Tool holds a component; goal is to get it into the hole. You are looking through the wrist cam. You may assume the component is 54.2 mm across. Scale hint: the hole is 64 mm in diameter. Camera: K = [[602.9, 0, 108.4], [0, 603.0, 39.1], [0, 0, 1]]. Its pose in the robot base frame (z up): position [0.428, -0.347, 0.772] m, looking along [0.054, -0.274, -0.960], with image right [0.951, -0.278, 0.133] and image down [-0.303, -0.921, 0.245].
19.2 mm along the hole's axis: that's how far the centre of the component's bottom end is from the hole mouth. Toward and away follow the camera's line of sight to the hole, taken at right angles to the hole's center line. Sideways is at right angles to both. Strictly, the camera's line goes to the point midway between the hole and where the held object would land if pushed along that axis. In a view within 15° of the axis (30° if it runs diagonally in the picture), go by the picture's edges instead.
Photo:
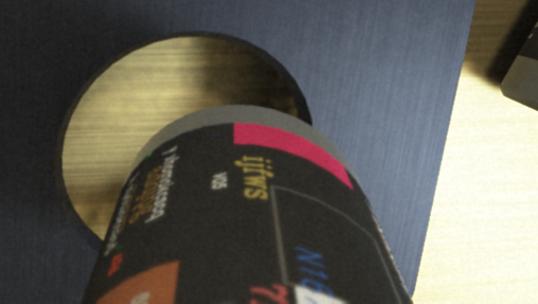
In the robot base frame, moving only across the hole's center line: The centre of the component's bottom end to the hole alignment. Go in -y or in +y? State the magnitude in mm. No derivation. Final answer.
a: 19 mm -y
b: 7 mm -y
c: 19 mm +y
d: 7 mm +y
d
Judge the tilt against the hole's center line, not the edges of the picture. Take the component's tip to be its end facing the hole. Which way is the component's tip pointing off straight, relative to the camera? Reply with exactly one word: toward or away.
away
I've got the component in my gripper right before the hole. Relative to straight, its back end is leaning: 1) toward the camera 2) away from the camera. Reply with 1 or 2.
1
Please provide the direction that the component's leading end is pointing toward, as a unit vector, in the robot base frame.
[0.31, -0.09, -0.95]
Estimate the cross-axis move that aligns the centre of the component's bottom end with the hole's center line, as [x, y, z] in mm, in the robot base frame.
[-5.6, 6.5, 0.0]
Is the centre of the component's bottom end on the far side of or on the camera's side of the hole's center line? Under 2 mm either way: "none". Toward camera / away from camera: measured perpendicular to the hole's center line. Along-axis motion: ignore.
Far side
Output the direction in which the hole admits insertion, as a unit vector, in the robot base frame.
[0.00, 0.00, -1.00]
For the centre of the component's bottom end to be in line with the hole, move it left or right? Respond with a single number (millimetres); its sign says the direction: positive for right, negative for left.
-4
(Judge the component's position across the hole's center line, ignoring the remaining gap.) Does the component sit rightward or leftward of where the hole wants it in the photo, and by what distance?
Rightward, 4 mm
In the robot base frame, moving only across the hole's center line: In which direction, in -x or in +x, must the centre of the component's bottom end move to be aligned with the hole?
-x
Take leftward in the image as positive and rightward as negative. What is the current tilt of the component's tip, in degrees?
-16°
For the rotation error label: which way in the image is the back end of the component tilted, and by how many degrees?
Left, 16°
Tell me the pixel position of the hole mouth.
(187, 159)
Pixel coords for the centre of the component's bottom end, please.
(239, 213)
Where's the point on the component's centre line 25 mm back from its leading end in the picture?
(241, 281)
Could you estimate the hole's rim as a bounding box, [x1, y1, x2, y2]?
[63, 39, 306, 268]
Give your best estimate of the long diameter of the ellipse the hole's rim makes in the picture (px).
249 px
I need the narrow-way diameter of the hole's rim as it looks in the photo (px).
222 px
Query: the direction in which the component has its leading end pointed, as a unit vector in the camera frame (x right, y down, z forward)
[0.19, -0.24, 0.95]
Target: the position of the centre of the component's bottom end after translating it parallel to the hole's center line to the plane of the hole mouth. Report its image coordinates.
(214, 174)
